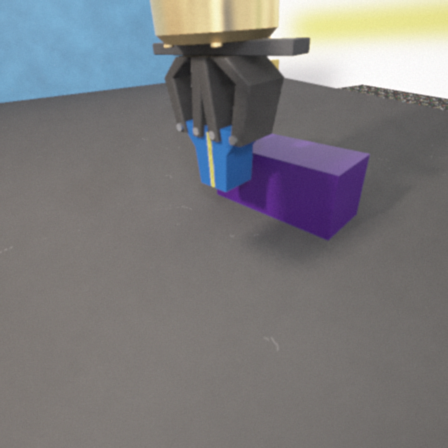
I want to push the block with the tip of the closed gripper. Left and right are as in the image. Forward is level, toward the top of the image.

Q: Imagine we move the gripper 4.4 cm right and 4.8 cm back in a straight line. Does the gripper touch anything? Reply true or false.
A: false
